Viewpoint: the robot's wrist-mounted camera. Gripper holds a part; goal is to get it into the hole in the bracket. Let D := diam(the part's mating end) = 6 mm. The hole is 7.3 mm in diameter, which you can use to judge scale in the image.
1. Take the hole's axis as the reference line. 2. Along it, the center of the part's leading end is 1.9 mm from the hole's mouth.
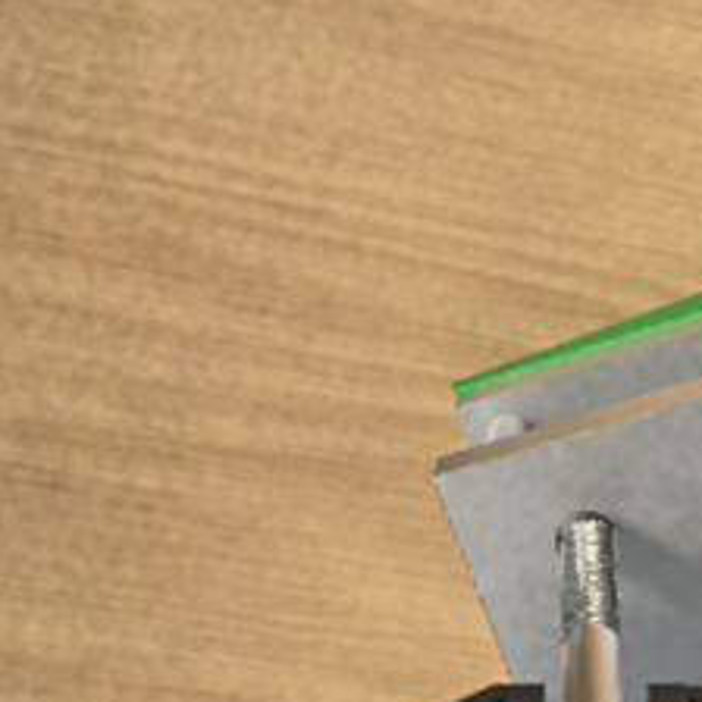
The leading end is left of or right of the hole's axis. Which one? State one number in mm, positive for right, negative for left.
0
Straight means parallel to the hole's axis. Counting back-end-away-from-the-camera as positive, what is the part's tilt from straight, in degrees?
5 degrees
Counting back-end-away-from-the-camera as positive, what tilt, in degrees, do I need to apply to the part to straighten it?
-5 degrees
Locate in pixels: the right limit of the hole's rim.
[619, 540]
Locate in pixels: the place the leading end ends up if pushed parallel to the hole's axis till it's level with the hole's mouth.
[588, 535]
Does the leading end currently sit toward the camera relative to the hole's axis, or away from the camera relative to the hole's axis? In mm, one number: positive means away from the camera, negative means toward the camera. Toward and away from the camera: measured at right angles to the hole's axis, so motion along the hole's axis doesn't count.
-1
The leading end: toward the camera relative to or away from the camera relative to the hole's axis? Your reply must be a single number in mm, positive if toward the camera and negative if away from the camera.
1
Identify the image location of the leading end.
[588, 542]
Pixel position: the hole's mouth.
[587, 540]
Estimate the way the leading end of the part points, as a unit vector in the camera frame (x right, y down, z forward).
[0.02, -0.50, 0.87]
